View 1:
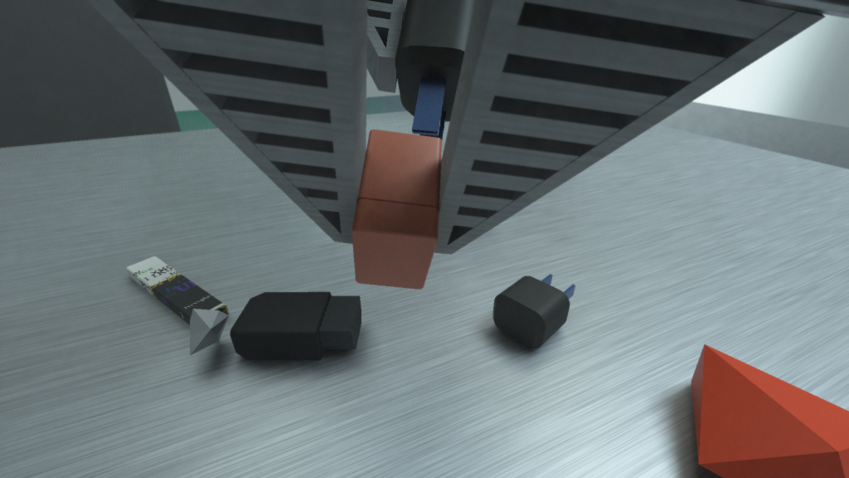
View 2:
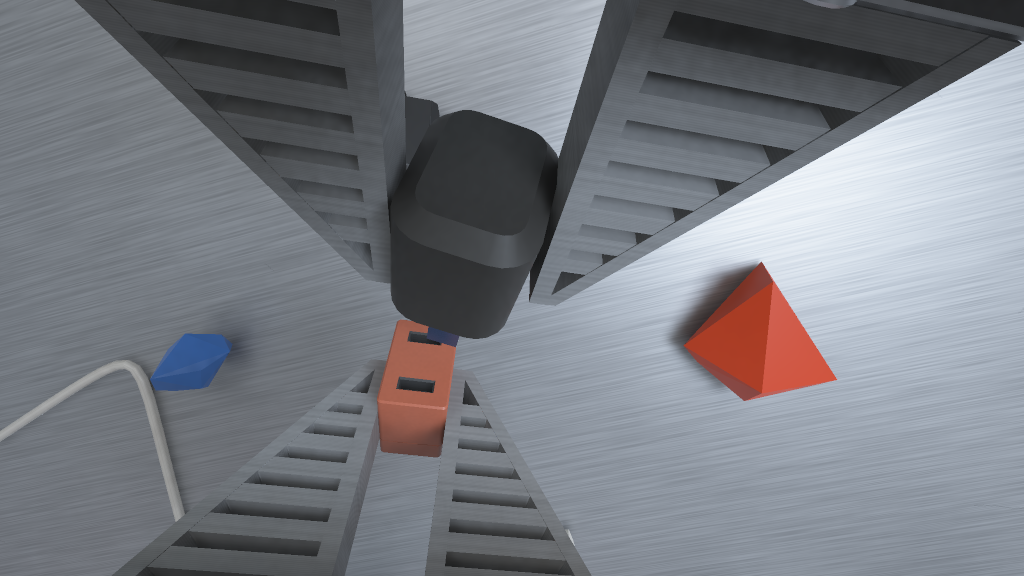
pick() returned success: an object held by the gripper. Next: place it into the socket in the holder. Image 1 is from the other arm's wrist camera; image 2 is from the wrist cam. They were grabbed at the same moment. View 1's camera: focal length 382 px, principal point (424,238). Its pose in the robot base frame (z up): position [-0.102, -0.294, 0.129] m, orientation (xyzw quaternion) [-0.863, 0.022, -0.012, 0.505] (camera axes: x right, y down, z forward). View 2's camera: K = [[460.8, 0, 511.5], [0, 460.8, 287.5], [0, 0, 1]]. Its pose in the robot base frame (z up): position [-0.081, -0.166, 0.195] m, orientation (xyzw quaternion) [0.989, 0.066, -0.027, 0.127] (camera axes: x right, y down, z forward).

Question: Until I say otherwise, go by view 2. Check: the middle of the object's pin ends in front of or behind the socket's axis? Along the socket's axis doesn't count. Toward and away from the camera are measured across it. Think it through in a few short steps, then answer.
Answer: View 2: leading end at (451,314), socket at (420,360)
View 1: leading end at (426,148), socket at (402,169)
Let g be the gap along the axis, d the offset away from view 2's camera, and s the offset to the right in view 2
s ≈ 5.7 mm
In view 2 it looks 9.8 mm out along the axis: 0.57 g + 0.82 d - 0.04 s = 9.8
In view 1 it looks 5.9 mm out along the axis: 0.76 g - 0.65 d - 0.05 s = 5.9
Solving: g = 11.7 mm, d = 4.1 mm
So: Behind
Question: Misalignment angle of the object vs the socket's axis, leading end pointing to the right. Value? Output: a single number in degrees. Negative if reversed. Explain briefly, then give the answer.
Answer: Leading end at (451,314)
30 mm back along its center line: (471,229)
If it were straight, that would be at (464,200)
The difference has a component of 8.2 px to the right
At about 6.08 px/mm, that's 8.2 / 6.08 = 1.3 mm
Its rear end leans asin(1.3 / 30) = 2° that way, so its leading end points to the left
So: -2
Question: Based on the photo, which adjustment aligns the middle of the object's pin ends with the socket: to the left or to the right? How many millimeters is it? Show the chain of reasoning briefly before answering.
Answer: Leading end at (451,314), socket at (420,360)
Gap along the axis ≈ 11.6 mm
Pushed straight in, it lands at (447,347)
Its miss has a component of 25.1 px to the right
Scale that way ≈ 4.42 px/mm
Offset = 25.1 / 4.42 = 5.7 mm
So: Left, 5.7 mm
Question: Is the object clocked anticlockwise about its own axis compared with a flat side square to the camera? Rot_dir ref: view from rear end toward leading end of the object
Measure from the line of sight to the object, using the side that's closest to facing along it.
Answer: No
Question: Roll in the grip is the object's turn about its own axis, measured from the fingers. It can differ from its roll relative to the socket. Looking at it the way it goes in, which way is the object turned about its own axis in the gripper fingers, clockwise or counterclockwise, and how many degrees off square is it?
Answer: 9° clockwise
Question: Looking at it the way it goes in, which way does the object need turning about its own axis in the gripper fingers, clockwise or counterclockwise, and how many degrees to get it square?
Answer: 9° counterclockwise
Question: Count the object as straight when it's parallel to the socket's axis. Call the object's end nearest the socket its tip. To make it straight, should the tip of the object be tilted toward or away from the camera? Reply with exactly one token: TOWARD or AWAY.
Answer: TOWARD
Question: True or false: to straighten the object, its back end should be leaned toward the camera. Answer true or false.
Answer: false
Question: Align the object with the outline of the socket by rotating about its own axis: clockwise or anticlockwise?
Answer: Anticlockwise
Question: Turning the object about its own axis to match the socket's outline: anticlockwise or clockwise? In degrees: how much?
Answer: Anticlockwise, 9 degrees
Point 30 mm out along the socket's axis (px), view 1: (412,82)
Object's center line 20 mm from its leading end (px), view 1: (436,84)
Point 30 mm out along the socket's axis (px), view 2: (426,263)
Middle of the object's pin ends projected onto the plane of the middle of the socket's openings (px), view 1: (423,184)
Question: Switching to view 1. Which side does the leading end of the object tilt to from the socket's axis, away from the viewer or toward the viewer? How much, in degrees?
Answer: Away, 12 degrees
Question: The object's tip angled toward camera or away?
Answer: away
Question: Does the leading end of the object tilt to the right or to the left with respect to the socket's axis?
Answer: Left
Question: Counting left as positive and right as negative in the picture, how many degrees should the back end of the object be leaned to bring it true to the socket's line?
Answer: 4°
